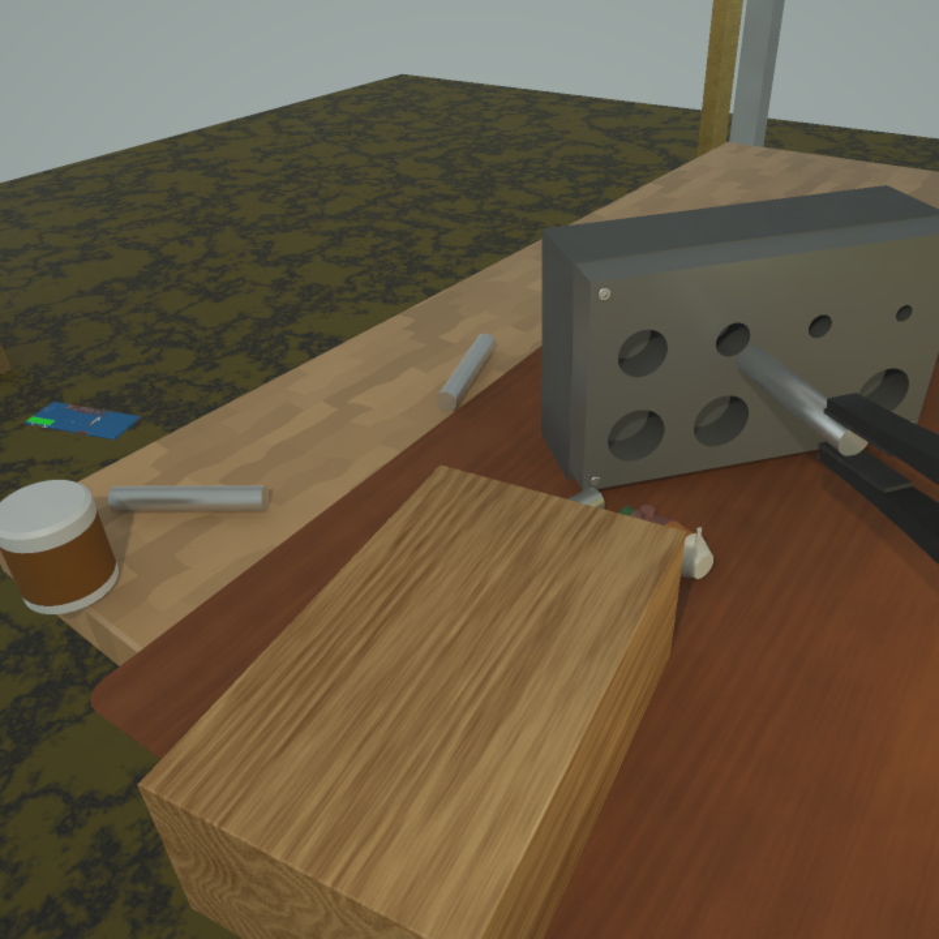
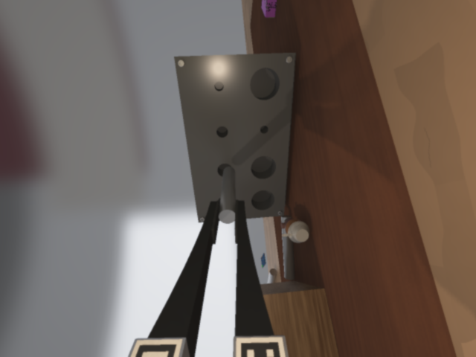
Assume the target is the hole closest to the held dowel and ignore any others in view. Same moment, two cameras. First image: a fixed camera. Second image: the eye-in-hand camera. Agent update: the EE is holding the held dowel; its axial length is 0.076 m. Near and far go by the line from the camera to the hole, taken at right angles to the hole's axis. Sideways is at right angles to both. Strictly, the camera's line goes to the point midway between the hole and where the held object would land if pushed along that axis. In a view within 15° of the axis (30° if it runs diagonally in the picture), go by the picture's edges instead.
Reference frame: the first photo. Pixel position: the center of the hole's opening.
[733, 339]

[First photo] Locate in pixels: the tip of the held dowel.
[750, 359]

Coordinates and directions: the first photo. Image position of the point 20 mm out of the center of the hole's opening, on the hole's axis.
[755, 360]

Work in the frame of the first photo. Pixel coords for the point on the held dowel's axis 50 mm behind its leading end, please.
[814, 409]

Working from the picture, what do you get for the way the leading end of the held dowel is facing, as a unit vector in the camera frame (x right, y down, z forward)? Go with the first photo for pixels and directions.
[-0.23, -0.50, 0.84]

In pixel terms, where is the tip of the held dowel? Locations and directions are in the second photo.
[229, 172]

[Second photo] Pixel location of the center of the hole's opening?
[224, 170]

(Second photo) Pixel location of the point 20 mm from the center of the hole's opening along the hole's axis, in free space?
[225, 178]

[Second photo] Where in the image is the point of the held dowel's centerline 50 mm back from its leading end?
[228, 197]

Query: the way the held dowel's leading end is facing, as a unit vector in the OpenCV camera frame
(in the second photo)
[-0.03, -0.44, 0.90]

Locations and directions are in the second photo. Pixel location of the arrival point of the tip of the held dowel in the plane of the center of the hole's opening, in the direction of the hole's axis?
[228, 167]

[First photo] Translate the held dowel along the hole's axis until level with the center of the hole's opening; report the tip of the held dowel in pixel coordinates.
[737, 347]

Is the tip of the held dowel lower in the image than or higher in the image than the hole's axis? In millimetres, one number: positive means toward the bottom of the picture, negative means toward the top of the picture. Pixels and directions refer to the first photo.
+1.1

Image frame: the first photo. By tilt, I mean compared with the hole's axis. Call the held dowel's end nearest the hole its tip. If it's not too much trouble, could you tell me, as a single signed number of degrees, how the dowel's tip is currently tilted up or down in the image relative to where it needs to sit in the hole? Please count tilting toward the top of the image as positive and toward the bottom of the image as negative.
-3°

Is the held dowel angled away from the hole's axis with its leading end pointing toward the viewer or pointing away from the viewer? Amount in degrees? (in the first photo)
away, 2°

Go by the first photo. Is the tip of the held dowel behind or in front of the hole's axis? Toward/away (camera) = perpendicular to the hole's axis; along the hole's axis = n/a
behind

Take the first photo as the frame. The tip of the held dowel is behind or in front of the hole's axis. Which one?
behind

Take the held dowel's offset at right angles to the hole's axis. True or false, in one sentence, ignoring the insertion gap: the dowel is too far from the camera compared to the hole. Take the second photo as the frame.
False, it is not too far from the camera.

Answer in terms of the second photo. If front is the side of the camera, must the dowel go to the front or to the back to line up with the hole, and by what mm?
To the back, 2.8 mm.
